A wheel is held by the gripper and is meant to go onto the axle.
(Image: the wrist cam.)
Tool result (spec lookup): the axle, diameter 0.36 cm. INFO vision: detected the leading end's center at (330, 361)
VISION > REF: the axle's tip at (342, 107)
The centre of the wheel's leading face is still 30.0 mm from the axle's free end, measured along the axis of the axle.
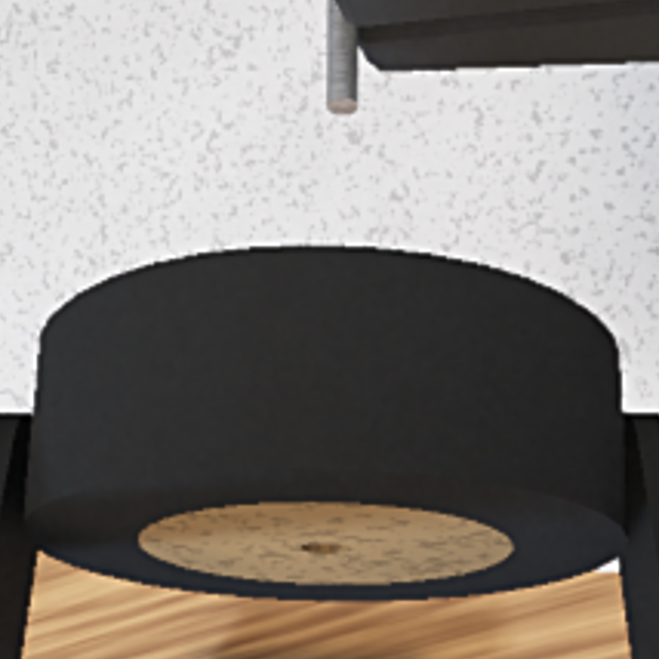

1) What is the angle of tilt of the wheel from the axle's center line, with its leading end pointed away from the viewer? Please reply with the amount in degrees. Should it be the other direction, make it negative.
-2.2

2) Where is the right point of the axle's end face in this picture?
(358, 107)

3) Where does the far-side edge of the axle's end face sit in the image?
(342, 115)

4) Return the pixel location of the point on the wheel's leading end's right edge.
(614, 367)

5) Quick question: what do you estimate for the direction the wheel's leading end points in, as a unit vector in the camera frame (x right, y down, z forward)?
[0.02, -0.96, 0.29]

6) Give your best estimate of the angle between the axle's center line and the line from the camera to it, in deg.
57.6

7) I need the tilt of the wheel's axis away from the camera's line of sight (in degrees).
70.0

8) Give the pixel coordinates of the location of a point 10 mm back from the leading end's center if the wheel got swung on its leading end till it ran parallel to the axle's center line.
(329, 455)

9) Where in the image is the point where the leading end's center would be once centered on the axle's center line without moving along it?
(342, 362)

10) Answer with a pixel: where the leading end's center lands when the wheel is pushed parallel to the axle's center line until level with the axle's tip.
(331, 106)
